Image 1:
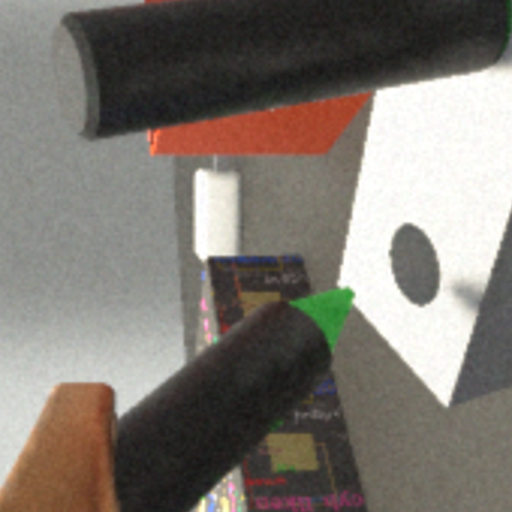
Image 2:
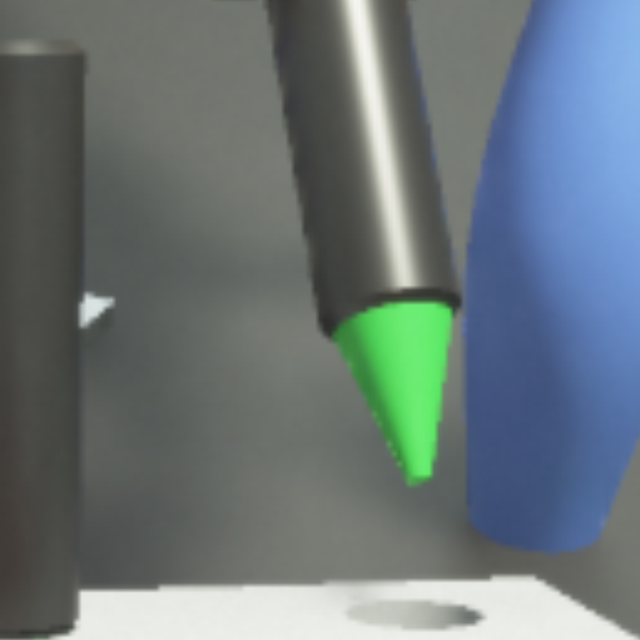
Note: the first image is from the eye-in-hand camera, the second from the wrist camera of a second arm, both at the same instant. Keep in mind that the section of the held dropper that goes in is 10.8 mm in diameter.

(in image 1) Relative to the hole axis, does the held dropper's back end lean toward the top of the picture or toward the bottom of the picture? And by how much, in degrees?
down, 17°
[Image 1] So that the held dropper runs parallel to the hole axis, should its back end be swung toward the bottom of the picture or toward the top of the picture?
up
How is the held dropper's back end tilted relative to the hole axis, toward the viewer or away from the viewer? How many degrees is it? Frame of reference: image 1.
toward, 24°
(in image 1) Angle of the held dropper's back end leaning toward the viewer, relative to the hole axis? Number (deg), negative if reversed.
+24
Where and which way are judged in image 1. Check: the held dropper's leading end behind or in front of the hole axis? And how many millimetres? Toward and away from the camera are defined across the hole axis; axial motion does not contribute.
in front, 1 mm
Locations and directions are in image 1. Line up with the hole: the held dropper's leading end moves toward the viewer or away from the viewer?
away
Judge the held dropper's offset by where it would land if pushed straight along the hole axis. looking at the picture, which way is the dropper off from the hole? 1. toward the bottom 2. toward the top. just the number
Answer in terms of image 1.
1
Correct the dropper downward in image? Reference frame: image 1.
No
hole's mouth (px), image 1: [414, 265]
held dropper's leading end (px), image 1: [348, 293]
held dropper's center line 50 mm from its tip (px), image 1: [120, 493]
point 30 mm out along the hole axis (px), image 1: [229, 311]
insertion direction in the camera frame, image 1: [0.91, -0.23, 0.34]
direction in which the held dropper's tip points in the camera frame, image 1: [0.60, -0.45, 0.66]
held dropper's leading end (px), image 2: [418, 479]
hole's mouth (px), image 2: [414, 614]
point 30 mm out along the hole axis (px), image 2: [427, 285]
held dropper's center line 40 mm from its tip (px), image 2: [349, 82]
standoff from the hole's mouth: 12 mm
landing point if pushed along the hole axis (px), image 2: [413, 610]
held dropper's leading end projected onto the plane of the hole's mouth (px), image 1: [420, 274]
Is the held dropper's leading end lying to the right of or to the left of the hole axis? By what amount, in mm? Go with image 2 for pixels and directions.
0 mm
